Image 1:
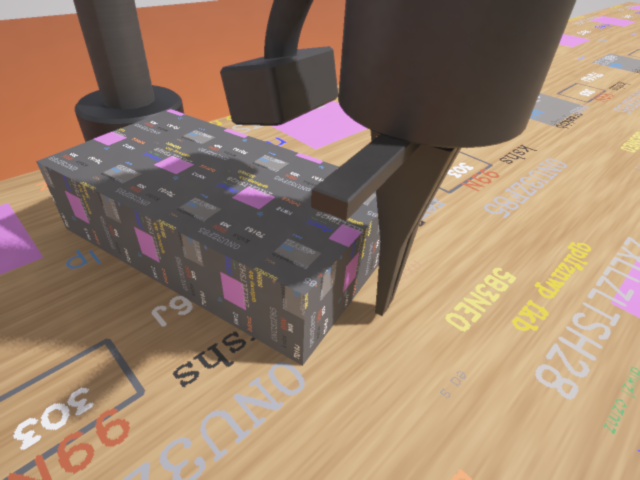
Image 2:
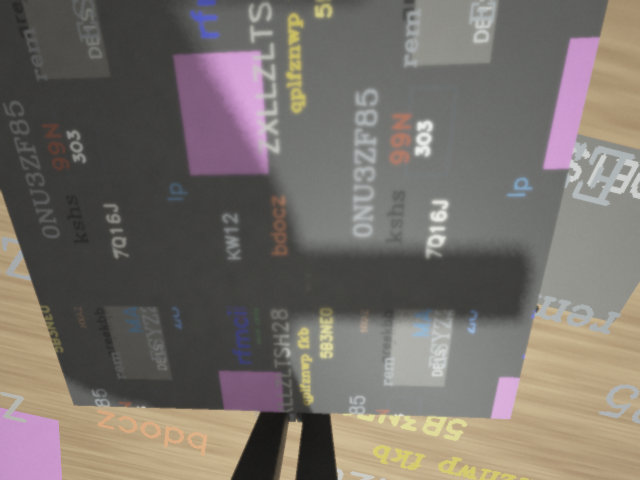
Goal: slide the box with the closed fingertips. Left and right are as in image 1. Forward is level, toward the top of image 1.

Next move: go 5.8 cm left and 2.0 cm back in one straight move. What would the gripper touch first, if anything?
The box
